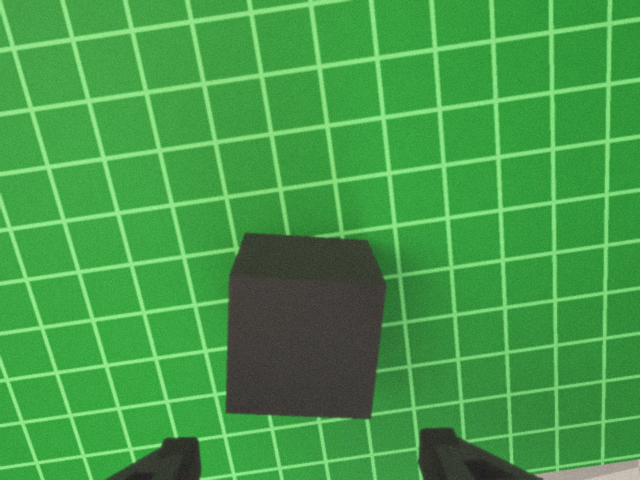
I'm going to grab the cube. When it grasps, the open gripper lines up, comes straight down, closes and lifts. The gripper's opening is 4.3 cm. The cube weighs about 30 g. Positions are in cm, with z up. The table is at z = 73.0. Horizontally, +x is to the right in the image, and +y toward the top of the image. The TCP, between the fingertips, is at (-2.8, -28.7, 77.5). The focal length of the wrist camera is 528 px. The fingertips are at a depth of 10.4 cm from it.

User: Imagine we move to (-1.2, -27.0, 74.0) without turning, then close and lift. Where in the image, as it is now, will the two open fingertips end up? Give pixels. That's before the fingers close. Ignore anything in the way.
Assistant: (284, 300) and (454, 295)

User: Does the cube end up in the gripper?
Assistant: No.
